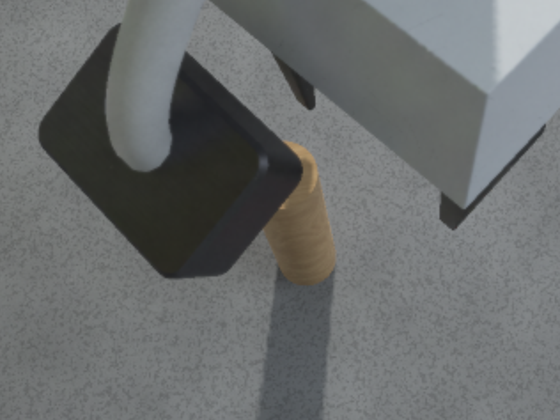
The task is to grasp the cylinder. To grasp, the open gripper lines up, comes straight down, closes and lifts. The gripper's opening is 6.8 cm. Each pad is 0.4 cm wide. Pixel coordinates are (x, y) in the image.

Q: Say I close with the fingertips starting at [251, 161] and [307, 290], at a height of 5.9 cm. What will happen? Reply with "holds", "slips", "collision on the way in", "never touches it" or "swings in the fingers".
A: holds
